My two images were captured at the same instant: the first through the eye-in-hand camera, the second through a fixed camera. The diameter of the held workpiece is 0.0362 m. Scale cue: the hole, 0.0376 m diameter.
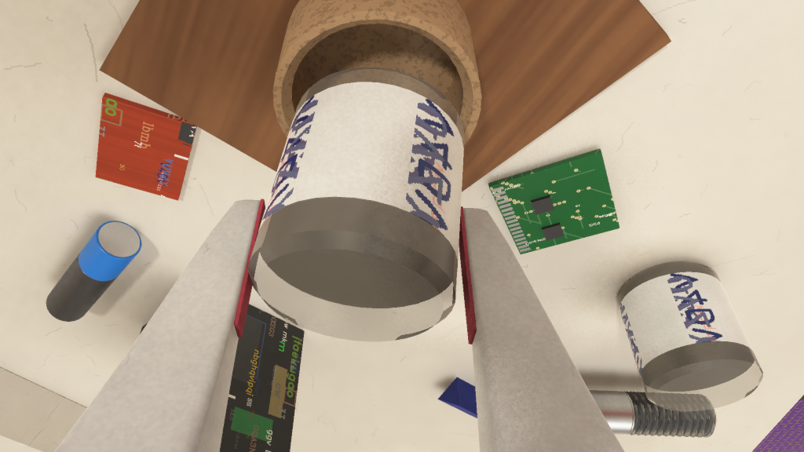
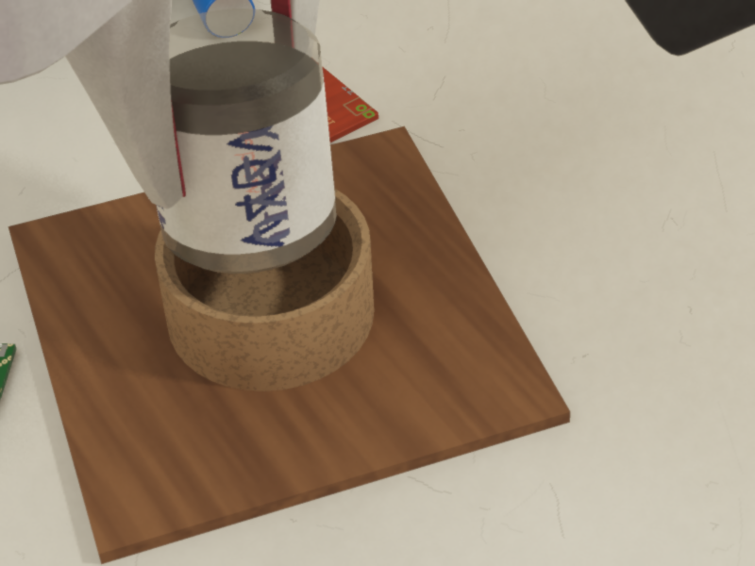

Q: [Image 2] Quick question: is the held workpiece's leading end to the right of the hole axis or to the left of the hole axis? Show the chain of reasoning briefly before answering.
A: Leading end at [249, 227], hole at [262, 244]
Gap along the axis ≈ 4.5 mm
Pushed straight in, it lands at [251, 242]
Its miss has a component of 10.4 px left
Scale that way ≈ 4.8 px/mm
Offset = 10.4 / 4.8 = 2.2 mm
Final answer: left
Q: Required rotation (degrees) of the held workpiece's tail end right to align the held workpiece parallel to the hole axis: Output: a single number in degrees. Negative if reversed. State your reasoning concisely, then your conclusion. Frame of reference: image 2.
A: Leading end at [249, 227]
30 mm back along its center line: [232, 101]
If it were straight, that would be at [235, 113]
The difference has a component of 1.5 px left
At about 5.16 px/mm, that's 1.5 / 5.16 = 0.3 mm
Its tail end leans asin(0.3 / 30) = 1° that way, so its leading end points right
Final answer: +1
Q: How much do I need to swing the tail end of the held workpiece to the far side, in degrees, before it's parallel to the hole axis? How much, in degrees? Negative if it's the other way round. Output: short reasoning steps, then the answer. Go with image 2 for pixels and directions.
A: Leading end at [249, 227]
30 mm back along its center line: [232, 101]
If it were straight, that would be at [235, 113]
The difference has a component of 14.0 px to the far side
At about 3.21 px/mm, that's 14.0 / 3.21 = 4.4 mm
Its tail end leans asin(4.4 / 30) = 8° that way, so its leading end points to the near side
Final answer: -8
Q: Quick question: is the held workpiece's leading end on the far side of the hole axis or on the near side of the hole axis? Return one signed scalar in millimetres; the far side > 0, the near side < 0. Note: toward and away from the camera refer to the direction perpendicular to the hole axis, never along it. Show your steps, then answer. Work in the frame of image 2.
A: Image 2: leading end at [249, 227], hole at [262, 244]
Image 1: leading end at [380, 129], hole at [377, 108]
Let g be the gap along the axis, d the offset away from image 2's camera, and s the offset to the right in image 2
s ≈ -2.2 mm
In image 2 it looks 3.9 mm out along the axis: 0.73 g + 0.69 d = 3.9
In image 1 it looks 0.7 mm across the axis (right is positive): -0.77 d - 0.63 s = 0.7
Solving: g = 4.5 mm, d = 0.9 mm
Final answer: +0.9
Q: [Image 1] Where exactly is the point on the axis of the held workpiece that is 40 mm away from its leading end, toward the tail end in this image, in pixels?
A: [351, 291]
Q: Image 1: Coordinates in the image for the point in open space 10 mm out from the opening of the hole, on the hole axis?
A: [376, 138]
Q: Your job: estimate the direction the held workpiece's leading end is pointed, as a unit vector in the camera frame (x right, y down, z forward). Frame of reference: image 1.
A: [0.11, -0.80, 0.58]
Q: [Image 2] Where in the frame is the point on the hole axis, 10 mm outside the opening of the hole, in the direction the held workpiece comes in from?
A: [258, 209]
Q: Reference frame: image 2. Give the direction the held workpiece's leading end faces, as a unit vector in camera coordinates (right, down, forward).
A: [0.06, 0.80, 0.60]
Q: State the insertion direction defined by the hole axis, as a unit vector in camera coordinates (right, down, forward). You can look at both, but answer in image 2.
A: [0.03, 0.70, 0.71]
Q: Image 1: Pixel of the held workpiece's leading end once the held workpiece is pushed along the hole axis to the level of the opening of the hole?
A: [380, 116]
